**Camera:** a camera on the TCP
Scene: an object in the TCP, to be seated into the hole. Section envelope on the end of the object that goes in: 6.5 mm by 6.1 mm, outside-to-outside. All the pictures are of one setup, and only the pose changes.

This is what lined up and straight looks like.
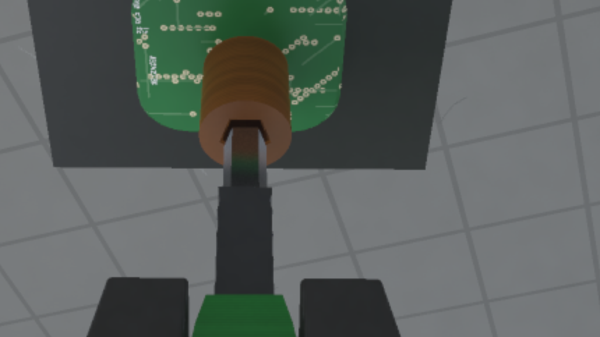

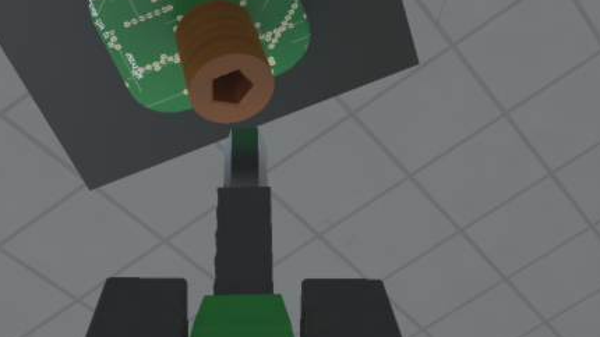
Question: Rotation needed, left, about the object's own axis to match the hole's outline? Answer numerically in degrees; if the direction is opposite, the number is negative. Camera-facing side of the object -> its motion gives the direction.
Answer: 16
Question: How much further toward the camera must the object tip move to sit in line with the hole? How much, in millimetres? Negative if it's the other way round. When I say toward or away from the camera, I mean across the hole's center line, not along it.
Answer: 0.1
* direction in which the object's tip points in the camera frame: [0.00, -0.58, 0.81]

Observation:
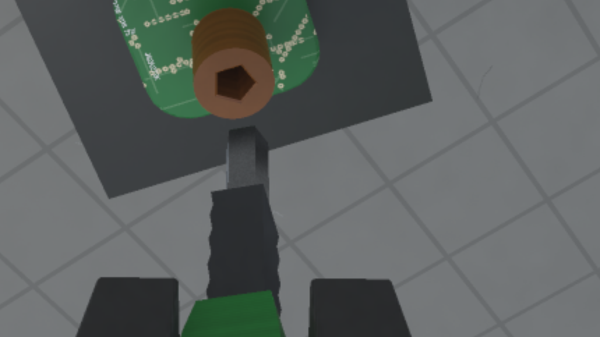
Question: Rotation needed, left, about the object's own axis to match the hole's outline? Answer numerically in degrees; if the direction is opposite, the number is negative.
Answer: 4
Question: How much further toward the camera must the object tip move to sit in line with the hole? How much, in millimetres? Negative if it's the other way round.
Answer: -2.7
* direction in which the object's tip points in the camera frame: [0.00, -0.58, 0.81]

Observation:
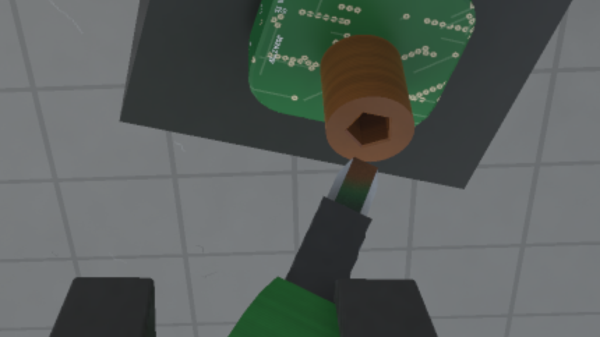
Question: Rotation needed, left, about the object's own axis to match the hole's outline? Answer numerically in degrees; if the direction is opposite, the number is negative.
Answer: 0
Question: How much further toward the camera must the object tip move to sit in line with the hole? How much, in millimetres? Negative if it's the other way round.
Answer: 0.7
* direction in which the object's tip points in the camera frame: [0.34, -0.42, 0.84]

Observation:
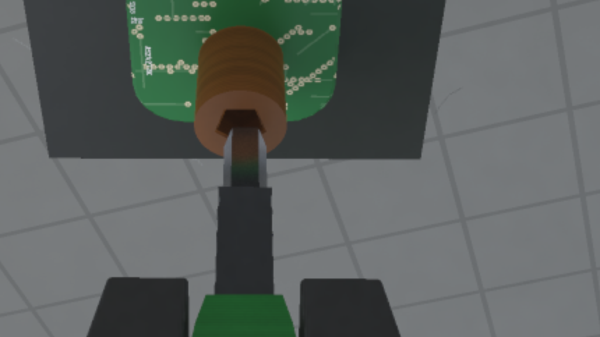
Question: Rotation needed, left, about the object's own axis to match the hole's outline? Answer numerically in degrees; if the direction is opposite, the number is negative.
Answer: 0
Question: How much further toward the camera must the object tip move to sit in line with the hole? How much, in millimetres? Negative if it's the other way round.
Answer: 1.3
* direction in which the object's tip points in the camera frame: [0.00, -0.58, 0.81]

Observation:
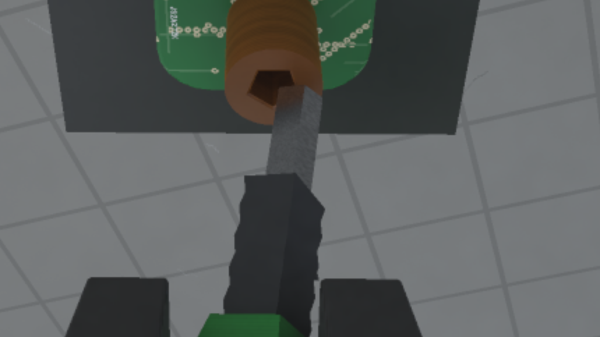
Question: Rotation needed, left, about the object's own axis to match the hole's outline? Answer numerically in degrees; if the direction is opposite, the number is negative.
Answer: -23
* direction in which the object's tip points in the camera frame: [0.15, -0.81, 0.56]

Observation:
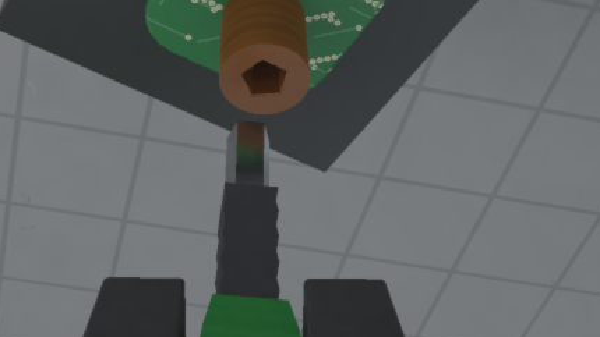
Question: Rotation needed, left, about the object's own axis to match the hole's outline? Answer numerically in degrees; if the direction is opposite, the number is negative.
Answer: -24
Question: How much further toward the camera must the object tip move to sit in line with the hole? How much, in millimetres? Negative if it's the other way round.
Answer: 4.1
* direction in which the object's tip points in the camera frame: [0.02, -0.62, 0.79]

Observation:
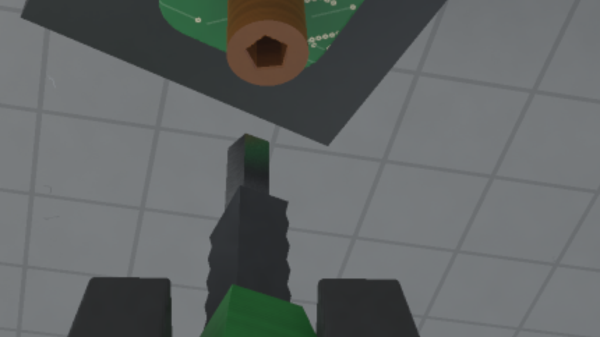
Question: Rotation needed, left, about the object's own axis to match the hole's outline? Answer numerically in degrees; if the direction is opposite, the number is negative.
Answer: -5
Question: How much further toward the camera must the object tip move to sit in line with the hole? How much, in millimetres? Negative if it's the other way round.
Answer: 1.1
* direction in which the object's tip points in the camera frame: [0.02, -0.54, 0.84]
